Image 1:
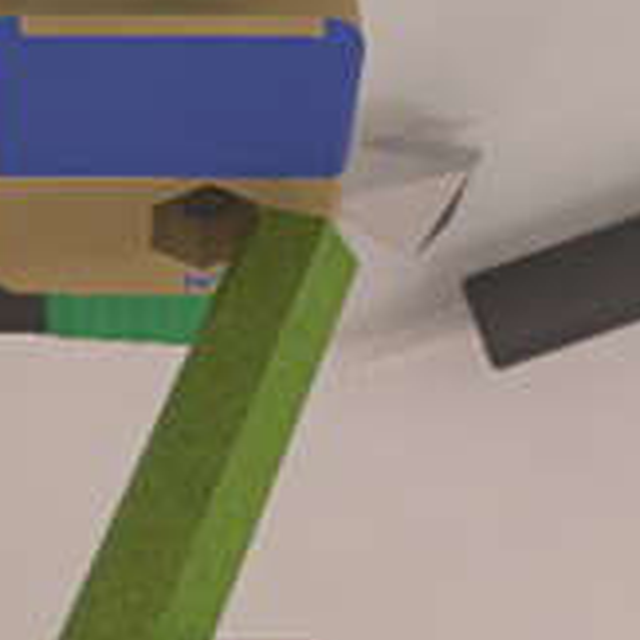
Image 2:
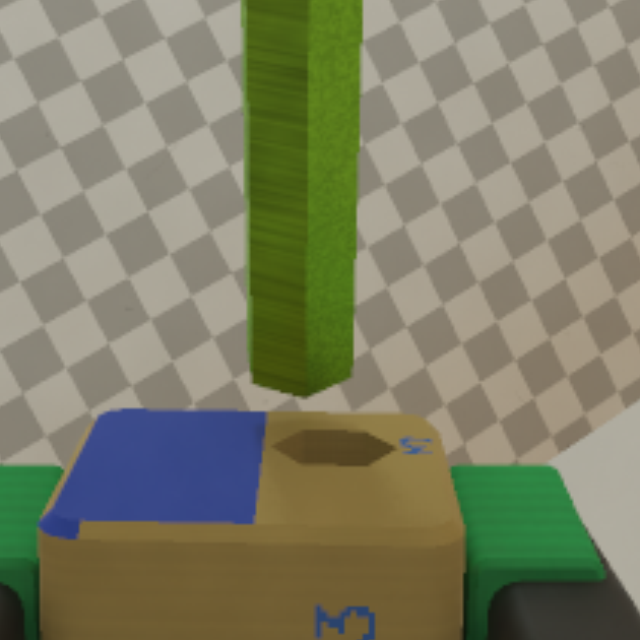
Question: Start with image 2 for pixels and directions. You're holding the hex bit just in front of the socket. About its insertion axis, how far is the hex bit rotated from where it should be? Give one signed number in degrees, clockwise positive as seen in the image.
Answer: +23°

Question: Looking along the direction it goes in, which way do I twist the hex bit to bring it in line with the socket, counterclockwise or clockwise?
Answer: Twist it 23° counterclockwise.

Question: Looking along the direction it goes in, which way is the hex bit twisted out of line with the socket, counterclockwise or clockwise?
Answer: It's twisted 23° clockwise out of line.

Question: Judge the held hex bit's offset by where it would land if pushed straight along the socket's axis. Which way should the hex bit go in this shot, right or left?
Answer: It should go right.

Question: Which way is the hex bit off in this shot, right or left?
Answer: It's off to the left.

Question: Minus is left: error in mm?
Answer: -3 mm

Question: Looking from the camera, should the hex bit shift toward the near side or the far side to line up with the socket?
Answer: Near side

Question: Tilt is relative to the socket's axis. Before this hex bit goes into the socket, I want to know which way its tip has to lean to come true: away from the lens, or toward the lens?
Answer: Toward the lens
